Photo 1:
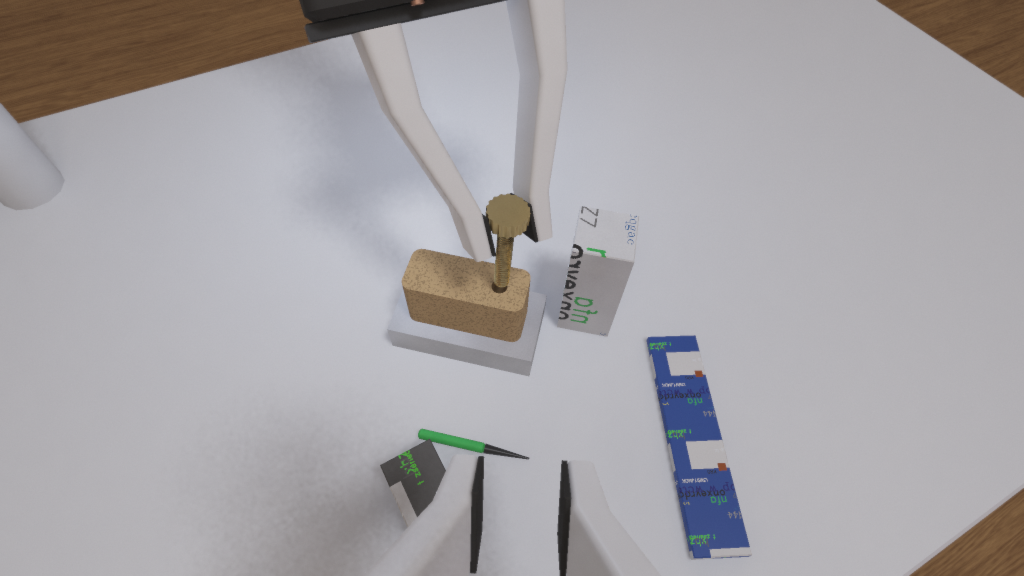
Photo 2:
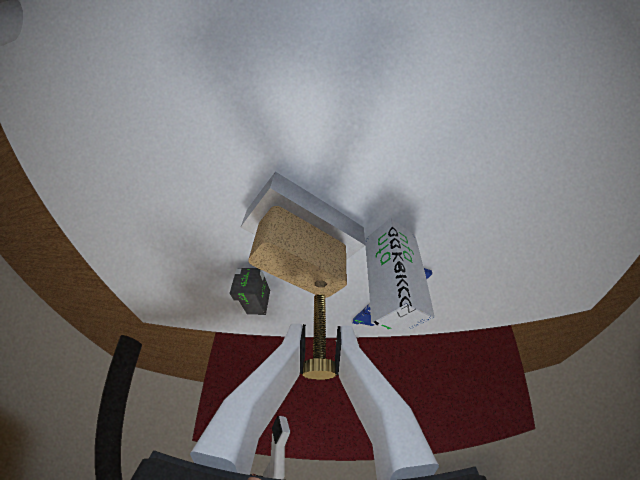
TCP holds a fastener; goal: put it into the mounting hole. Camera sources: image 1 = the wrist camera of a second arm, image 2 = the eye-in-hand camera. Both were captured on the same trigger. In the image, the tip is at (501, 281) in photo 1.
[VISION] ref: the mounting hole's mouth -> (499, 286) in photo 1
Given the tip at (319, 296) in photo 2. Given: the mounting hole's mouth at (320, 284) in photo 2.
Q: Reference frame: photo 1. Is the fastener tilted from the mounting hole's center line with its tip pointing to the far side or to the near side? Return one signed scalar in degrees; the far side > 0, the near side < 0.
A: -1
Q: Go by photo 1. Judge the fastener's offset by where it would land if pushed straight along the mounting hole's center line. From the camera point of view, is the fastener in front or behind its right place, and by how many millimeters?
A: In front, 2 mm
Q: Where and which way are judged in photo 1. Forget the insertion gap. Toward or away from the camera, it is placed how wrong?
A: Too much toward the camera
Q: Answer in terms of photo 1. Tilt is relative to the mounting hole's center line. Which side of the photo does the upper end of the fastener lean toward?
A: The right.
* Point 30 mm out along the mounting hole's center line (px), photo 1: (500, 252)
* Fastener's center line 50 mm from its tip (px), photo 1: (507, 216)
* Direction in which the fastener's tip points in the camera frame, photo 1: [-0.07, 0.55, 0.83]
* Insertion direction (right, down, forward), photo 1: [-0.03, 0.54, 0.84]
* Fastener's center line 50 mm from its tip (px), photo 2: (319, 368)
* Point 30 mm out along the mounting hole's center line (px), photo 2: (318, 323)
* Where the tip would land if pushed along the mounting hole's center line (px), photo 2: (320, 286)
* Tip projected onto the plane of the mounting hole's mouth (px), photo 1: (501, 290)
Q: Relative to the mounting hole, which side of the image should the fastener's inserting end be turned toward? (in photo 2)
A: Right
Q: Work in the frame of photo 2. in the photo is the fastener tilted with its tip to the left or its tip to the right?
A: left
